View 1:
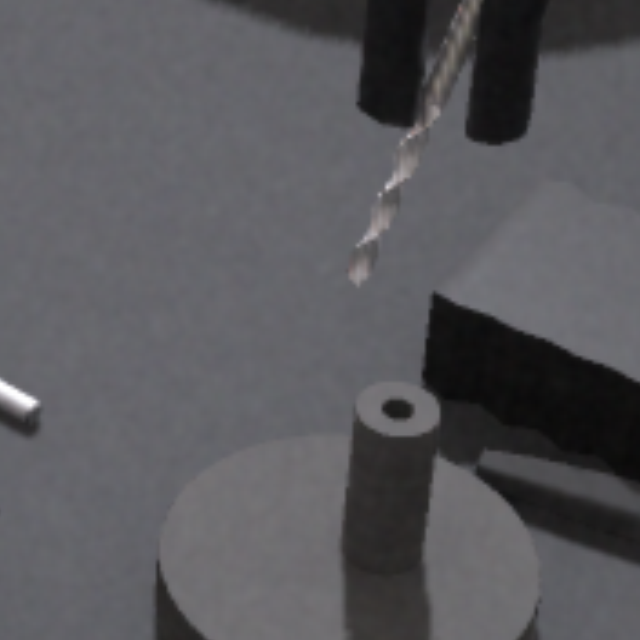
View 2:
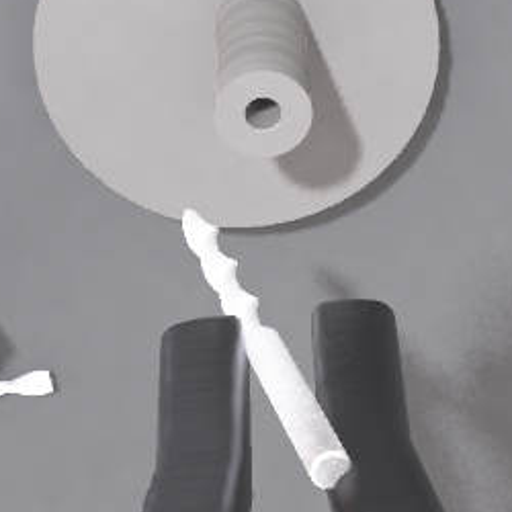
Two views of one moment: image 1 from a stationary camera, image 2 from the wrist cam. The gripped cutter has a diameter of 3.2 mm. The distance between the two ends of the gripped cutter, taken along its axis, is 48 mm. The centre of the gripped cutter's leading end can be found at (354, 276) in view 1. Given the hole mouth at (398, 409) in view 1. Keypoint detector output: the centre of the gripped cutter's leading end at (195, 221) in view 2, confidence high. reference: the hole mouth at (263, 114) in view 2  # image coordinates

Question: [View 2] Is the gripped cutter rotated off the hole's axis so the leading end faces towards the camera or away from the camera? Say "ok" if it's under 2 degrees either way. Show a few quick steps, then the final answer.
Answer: Leading end at (195, 221)
30 mm back along its center line: (271, 361)
If it were straight, that would be at (188, 408)
The difference has a component of 40.1 px towards the camera
At about 9.89 px/mm, that's 40.1 / 9.89 = 4.1 mm
Its rear end leans asin(4.1 / 30) = 8° that way, so its leading end points away from the camera
=> away
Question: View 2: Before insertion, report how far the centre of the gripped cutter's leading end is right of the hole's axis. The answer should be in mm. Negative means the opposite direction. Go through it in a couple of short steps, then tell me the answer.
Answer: Leading end at (195, 221), hole at (263, 114)
Gap along the axis ≈ 19.2 mm
Pushed straight in, it lands at (198, 127)
Its miss has a component of 64.4 px left
Scale that way ≈ 9.54 px/mm
Offset = 64.4 / 9.54 = 6.8 mm
=> -6.8
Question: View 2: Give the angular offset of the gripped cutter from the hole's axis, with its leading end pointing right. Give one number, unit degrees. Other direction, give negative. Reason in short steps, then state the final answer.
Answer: Leading end at (195, 221)
30 mm back along its center line: (271, 361)
If it were straight, that would be at (188, 408)
The difference has a component of 82.5 px right
At about 12.12 px/mm, that's 82.5 / 12.12 = 6.8 mm
Its rear end leans asin(6.8 / 30) = 13° that way, so its leading end points left
=> -13
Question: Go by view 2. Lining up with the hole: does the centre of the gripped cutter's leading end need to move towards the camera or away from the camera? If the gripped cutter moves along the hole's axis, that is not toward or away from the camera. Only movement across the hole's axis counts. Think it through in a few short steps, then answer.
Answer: View 2: leading end at (195, 221), hole at (263, 114)
View 1: leading end at (354, 276), hole at (398, 409)
Let g be the gap along the axis, d the offset away from view 2's camera, and s the offset to the right in view 2
s ≈ -6.8 mm
In view 2 it looks 10.1 mm out along the axis: 0.47 g + 0.88 d + 0.03 s = 10.1
In view 1 it looks 14.8 mm out along the axis: 0.77 g - 0.62 d - 0.16 s = 14.8
Solving: g = 19.0 mm, d = 1.5 mm
=> towards
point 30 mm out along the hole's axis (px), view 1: (421, 212)
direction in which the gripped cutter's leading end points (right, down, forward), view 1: [-0.31, 0.81, 0.50]
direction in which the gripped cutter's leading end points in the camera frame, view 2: [-0.23, -0.36, 0.91]
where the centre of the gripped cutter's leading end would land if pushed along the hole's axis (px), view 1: (341, 400)
